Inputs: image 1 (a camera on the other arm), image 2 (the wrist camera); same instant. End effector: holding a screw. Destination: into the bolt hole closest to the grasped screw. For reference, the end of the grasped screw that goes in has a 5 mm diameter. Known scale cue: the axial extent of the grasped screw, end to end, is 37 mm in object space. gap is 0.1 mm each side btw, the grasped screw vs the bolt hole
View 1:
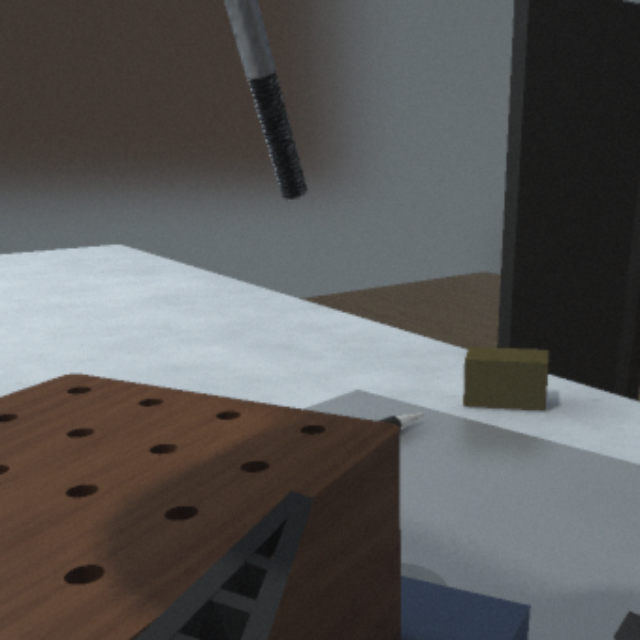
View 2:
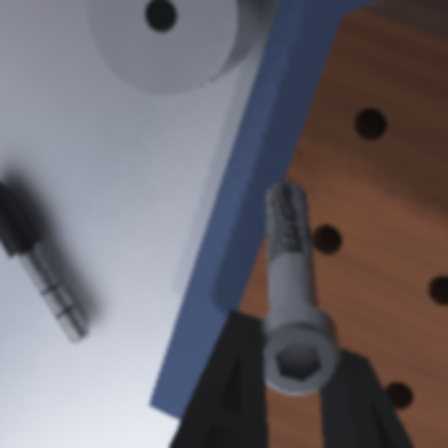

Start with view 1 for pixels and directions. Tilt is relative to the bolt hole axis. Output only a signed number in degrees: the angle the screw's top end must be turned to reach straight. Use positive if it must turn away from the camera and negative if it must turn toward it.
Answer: 16
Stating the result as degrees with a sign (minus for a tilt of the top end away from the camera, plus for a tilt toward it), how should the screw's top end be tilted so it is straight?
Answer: -16°
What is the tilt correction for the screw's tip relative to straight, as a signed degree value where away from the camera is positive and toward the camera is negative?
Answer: -16°
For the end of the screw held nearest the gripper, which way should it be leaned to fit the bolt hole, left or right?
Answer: right
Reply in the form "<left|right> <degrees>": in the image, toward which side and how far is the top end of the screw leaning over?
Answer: left 12
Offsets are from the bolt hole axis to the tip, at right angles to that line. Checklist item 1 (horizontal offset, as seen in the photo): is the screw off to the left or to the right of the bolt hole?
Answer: Left
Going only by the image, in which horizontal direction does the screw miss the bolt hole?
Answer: Leftward
